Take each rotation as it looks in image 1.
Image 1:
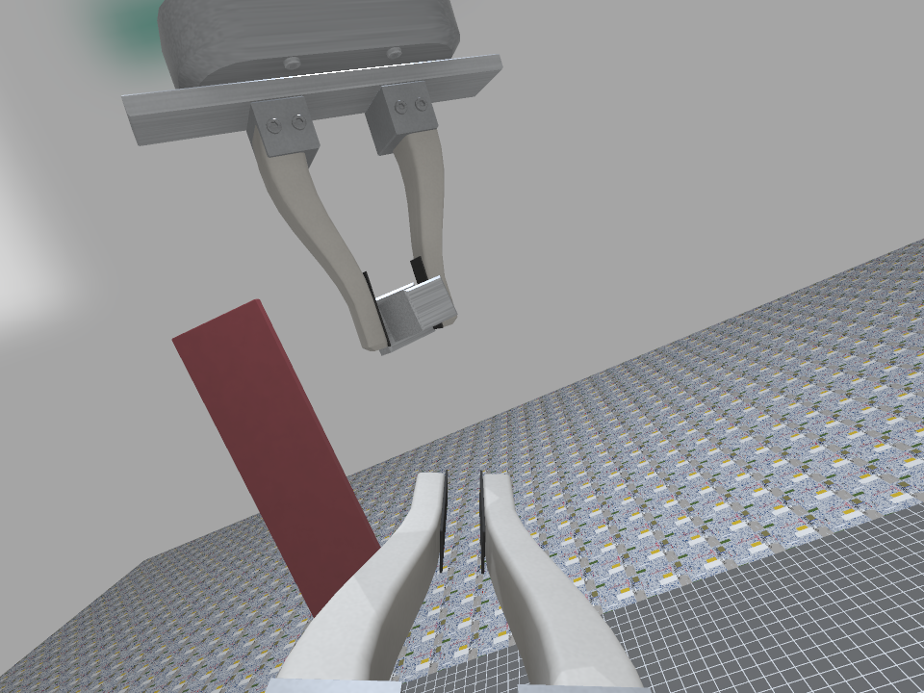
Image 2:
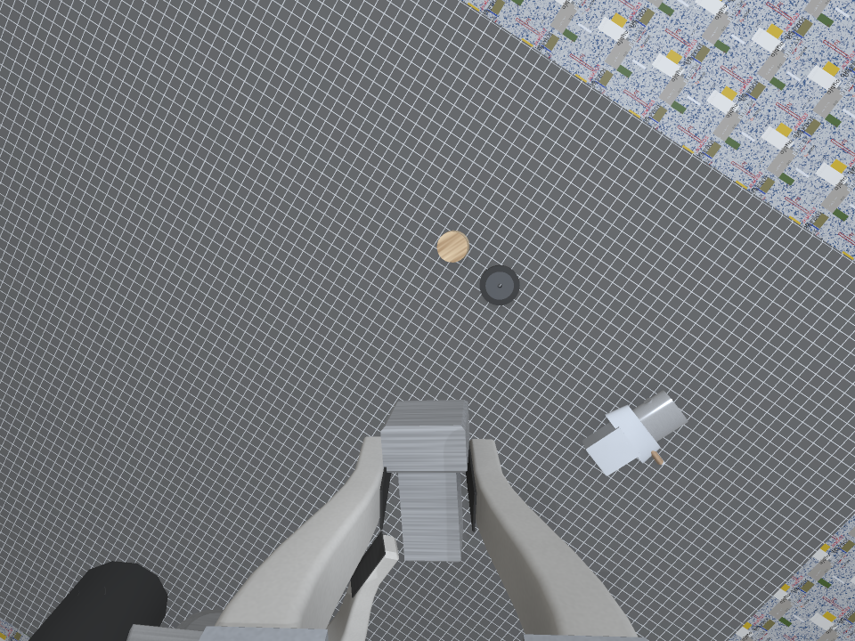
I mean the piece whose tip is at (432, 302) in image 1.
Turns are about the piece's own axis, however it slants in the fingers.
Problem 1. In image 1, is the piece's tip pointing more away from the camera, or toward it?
Toward
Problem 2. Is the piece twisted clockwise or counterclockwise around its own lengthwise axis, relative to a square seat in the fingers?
Counterclockwise
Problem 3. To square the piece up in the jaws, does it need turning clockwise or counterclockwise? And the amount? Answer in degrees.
Clockwise, 6°
